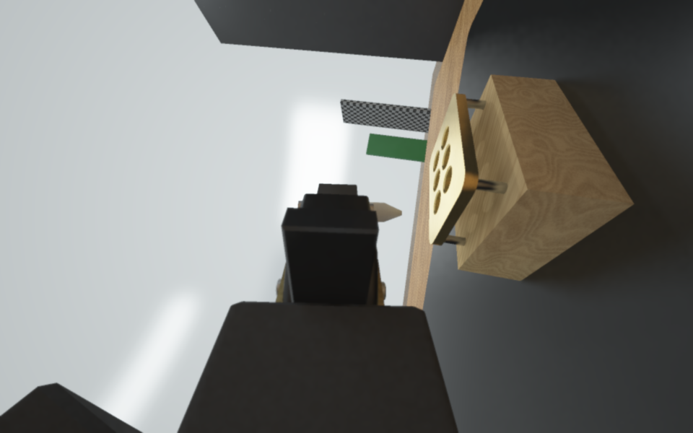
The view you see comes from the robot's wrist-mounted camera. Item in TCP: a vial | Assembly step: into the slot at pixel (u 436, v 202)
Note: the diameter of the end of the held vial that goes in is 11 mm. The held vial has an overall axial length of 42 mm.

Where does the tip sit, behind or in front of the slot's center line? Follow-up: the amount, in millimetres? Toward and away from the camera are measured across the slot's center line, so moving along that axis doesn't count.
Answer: Unclear from this view: somewhere between 16.0 mm in front and 5.0 mm in front. A closer look or another angle would help.
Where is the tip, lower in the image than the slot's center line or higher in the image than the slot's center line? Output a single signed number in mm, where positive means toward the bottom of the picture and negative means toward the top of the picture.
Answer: 9.2
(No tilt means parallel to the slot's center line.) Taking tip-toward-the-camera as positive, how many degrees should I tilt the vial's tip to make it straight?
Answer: 9 degrees
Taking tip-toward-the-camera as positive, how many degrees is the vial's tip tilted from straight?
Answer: -9 degrees
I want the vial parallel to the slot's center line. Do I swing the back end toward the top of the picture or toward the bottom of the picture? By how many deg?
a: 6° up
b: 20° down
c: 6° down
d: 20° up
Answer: a
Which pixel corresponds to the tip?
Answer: (401, 213)
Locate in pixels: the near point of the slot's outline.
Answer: (439, 202)
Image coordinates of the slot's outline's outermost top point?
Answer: (439, 190)
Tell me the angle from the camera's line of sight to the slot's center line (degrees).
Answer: 77°
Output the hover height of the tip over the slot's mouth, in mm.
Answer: 20.4 mm
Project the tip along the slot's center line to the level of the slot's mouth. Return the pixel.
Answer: (439, 219)
